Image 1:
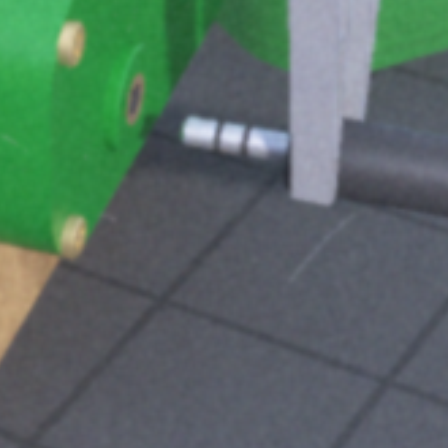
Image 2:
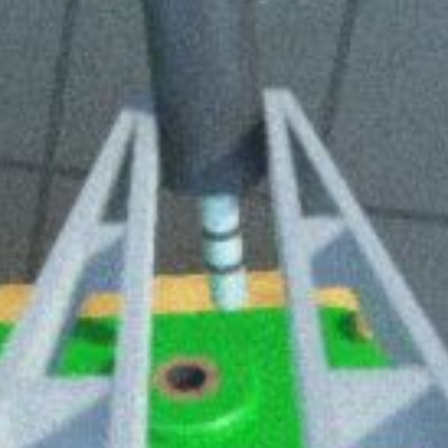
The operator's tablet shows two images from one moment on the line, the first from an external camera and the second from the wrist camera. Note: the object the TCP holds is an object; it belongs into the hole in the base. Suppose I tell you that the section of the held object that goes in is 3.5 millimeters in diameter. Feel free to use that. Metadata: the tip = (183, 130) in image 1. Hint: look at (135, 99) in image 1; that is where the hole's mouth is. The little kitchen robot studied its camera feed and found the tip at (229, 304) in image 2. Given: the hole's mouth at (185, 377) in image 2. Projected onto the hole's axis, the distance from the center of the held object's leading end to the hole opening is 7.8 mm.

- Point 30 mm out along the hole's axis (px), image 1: (364, 143)
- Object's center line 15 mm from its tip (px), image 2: (214, 160)
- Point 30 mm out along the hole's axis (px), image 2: (172, 93)
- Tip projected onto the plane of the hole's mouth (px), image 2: (231, 374)
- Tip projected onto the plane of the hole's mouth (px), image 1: (123, 118)
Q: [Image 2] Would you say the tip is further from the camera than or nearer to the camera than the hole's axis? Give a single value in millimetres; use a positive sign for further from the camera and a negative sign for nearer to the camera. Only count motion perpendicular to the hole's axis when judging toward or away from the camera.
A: 0.2
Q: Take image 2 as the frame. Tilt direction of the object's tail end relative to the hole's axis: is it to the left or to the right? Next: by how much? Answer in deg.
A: 3° left
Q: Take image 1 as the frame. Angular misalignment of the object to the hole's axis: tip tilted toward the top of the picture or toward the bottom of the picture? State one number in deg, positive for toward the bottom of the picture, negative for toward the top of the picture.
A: 1
